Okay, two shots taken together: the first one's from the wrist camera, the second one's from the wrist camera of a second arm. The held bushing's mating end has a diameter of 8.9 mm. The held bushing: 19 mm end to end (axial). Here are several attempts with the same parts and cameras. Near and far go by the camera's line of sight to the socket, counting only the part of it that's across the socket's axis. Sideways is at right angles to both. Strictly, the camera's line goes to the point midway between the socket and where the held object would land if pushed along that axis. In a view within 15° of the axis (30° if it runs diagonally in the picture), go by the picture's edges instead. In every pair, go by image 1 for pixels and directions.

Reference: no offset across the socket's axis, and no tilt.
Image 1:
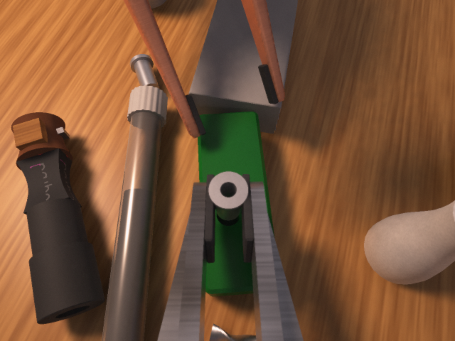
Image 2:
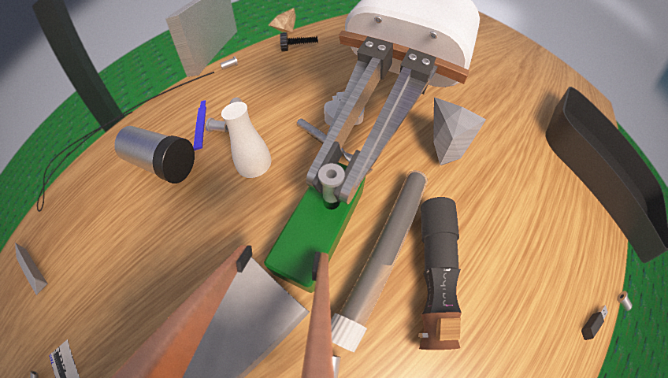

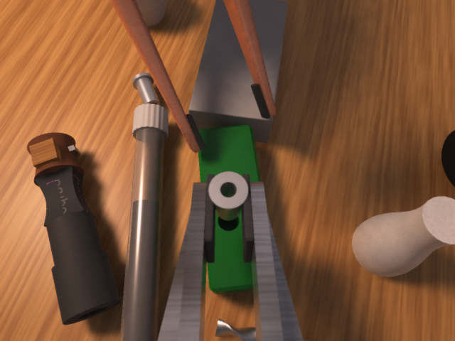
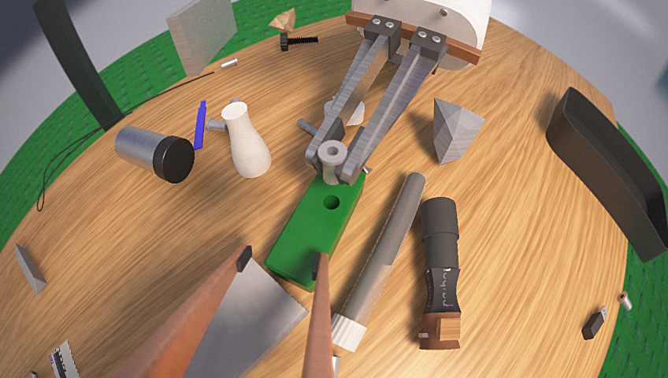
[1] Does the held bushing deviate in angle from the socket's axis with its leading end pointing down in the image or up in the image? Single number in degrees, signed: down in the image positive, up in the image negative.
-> 1
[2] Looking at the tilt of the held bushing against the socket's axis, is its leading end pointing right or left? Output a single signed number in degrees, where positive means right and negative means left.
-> 0
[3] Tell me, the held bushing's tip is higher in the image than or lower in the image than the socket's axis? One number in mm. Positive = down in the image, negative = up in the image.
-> 1.3
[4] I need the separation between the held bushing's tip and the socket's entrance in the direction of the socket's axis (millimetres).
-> 22.0 mm

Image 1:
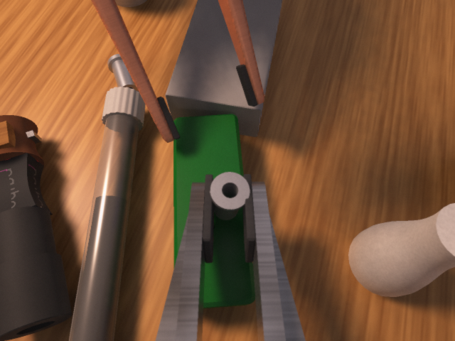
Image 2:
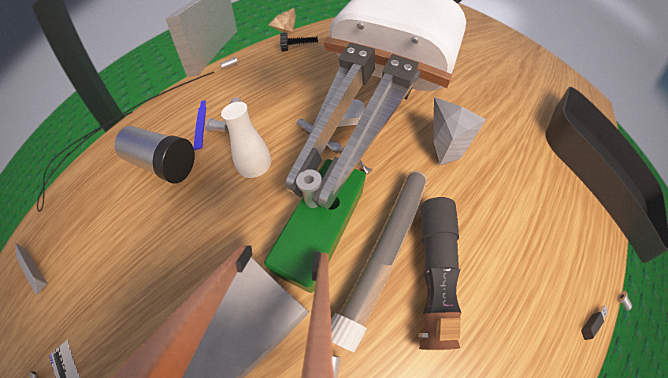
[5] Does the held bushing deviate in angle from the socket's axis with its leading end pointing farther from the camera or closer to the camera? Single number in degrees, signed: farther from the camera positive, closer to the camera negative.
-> 2
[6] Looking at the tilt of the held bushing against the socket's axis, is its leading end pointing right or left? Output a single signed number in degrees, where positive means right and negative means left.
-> -4
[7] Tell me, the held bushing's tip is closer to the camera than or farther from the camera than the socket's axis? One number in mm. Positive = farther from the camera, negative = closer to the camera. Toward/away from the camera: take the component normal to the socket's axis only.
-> 3.7
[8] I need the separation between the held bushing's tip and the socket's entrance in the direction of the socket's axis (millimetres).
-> 2.1 mm

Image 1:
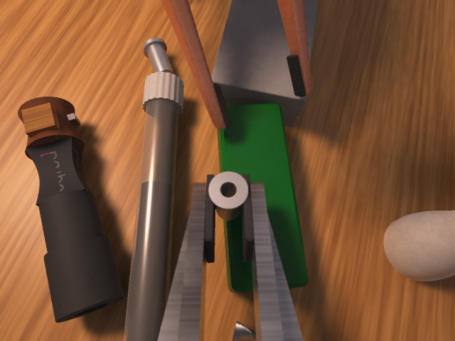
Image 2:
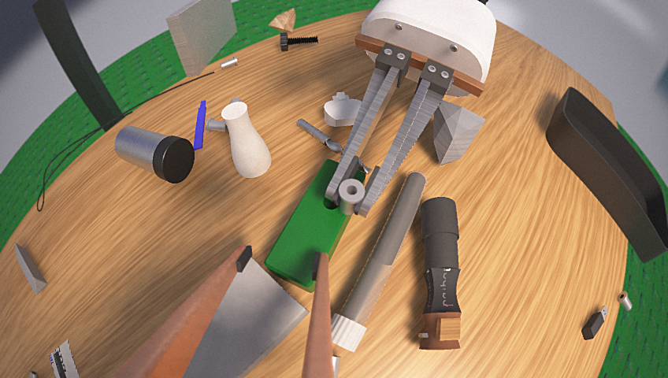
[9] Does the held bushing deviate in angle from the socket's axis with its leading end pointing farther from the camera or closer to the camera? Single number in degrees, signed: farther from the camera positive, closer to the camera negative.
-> -1
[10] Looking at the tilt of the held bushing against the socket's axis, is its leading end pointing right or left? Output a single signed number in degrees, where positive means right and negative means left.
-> 4
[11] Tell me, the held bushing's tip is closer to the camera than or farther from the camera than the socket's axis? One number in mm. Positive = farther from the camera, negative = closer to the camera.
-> -3.8
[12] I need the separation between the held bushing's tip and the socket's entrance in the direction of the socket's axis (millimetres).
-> 2.7 mm
